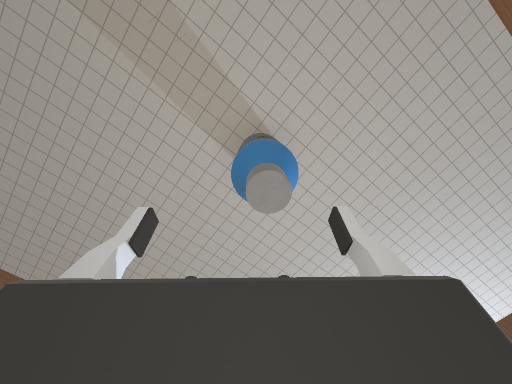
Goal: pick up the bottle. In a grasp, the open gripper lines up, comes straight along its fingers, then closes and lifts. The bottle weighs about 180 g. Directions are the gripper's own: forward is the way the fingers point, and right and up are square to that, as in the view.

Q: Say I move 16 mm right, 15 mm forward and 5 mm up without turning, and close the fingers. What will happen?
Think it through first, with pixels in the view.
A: Open fingertips: (186, 192) and (348, 192)
Their height above the table: 125 mm
Way in: clear.
The fingers overlap it by 15 mm from their tips.
Width at the pads: 27 mm
Once gripped, the pads press on it head-on.
Weight: about 180 g
Center of mass: (262, 164)
The pads can hold that.
Answer: It's held firmly, and lifts cleanly.

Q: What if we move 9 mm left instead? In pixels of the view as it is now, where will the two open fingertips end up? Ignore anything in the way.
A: (141, 214) and (316, 213)

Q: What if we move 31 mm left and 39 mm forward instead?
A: (135, 177) and (275, 177)
